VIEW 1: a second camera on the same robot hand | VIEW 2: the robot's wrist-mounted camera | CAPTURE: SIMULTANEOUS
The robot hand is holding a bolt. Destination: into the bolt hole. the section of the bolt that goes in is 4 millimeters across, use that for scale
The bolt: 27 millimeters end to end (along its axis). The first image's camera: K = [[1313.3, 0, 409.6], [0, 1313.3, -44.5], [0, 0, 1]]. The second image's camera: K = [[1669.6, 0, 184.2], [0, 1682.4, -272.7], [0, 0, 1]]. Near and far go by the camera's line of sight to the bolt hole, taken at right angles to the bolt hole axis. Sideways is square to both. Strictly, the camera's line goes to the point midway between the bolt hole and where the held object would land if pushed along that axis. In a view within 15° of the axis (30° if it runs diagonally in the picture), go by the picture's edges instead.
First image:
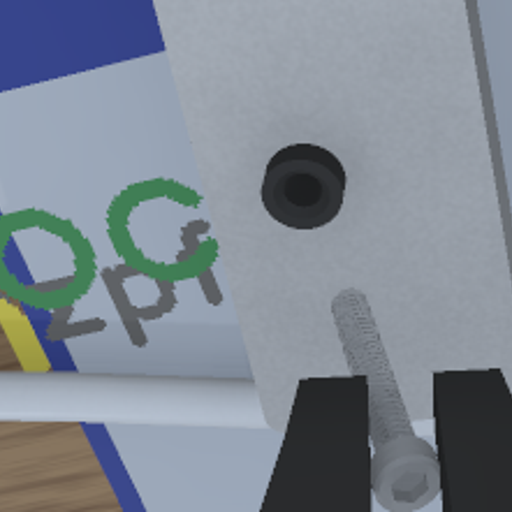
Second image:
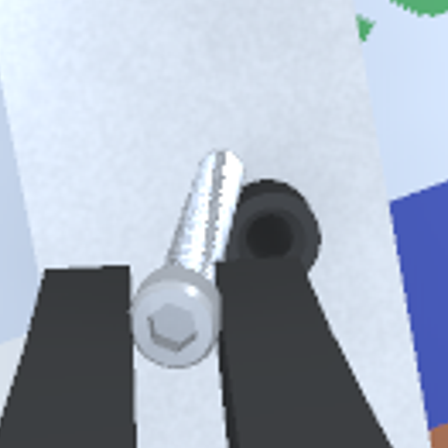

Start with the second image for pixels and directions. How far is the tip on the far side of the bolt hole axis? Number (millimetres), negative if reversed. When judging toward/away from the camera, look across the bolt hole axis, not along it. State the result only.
-10.4
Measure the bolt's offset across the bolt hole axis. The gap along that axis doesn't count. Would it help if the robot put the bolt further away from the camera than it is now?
Yes
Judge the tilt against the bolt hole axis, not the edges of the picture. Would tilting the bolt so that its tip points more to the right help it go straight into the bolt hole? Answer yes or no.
no
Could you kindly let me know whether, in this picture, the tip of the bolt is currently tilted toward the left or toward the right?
The tip is tilted toward the right.
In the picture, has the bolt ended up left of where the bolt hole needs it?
Yes
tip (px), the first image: (348, 303)
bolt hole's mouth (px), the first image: (302, 195)
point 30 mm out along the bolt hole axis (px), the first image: (261, 389)
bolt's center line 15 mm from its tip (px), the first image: (379, 395)
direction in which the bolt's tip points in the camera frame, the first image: [-0.24, -0.34, 0.91]
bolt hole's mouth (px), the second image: (271, 242)
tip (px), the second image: (221, 171)
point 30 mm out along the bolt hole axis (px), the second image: (352, 405)
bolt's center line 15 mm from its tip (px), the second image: (197, 249)
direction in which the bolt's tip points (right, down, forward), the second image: [0.14, -0.12, 0.98]
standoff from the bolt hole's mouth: 6.6 mm
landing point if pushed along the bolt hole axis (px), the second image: (209, 145)
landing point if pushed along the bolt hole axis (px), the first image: (353, 265)
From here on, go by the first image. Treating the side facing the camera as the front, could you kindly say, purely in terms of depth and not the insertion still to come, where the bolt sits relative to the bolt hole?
Behind it
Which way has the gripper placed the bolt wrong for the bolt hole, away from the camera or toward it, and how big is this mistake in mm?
Away from the camera, 7.9 mm.
